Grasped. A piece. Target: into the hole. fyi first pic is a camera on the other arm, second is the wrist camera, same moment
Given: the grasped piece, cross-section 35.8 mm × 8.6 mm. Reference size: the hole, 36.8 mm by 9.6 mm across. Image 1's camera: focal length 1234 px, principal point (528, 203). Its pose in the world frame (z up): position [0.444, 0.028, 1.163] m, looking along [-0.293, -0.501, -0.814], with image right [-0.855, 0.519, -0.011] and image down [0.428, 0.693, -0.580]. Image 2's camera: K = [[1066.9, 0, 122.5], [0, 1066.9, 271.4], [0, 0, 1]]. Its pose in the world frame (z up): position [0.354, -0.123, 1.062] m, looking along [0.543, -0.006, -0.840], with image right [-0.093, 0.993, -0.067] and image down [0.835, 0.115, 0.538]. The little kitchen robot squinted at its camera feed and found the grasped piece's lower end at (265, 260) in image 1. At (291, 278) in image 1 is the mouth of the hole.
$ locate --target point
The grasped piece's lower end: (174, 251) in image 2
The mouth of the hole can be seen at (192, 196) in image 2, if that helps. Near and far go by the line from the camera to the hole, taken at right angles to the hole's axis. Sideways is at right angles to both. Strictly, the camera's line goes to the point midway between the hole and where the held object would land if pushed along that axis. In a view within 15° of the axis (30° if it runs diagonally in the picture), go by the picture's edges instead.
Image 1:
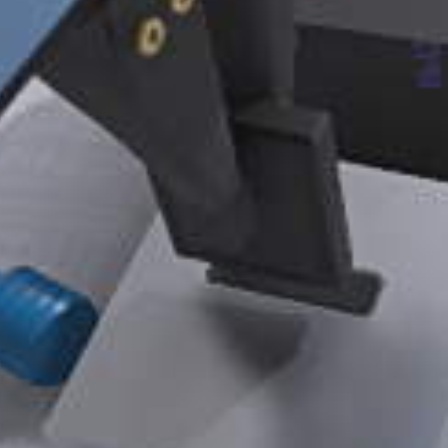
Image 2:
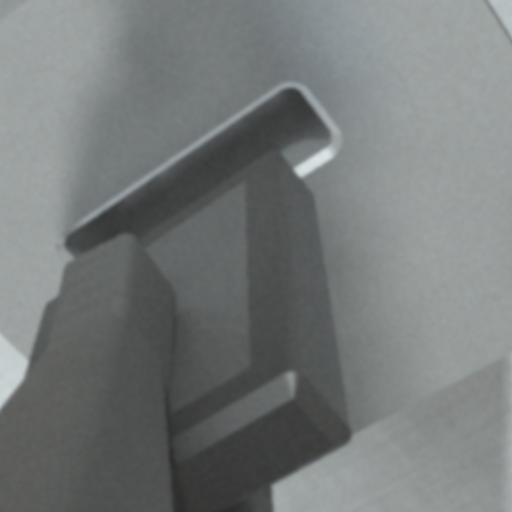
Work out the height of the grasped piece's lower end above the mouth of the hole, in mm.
7.5 mm

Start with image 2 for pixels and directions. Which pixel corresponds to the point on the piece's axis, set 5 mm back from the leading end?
(172, 271)

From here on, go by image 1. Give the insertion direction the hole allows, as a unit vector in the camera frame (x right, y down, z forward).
[0.01, 0.58, 0.81]

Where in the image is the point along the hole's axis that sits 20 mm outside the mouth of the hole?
(273, 224)

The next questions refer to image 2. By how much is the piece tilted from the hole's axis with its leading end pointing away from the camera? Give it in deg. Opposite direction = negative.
+3

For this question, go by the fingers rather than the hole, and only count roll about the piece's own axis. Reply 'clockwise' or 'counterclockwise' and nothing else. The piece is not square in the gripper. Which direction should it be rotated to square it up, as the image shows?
clockwise

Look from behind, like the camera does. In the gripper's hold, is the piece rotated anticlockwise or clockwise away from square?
It's rotated anticlockwise by 7 degrees.

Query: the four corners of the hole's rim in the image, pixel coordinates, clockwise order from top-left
(57, 245), (294, 84), (339, 144), (103, 294)

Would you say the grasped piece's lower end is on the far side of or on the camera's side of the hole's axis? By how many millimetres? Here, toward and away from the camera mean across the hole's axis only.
Far side, 3.5 mm

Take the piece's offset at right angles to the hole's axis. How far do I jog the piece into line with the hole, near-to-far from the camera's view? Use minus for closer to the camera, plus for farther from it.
-3.5 mm

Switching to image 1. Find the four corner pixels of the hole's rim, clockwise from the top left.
(218, 242), (382, 277), (367, 315), (200, 278)

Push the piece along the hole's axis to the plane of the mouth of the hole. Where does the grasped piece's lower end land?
(271, 280)

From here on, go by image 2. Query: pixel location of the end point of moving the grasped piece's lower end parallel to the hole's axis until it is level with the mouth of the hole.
(176, 220)

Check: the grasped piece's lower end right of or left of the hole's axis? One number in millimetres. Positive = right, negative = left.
-2.0

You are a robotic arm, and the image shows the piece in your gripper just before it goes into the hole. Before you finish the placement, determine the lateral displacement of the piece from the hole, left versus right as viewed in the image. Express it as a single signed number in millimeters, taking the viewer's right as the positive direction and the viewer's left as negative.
-2.0 mm

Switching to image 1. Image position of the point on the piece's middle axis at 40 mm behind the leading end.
(231, 130)

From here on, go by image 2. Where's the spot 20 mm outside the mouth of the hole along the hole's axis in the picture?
(190, 284)
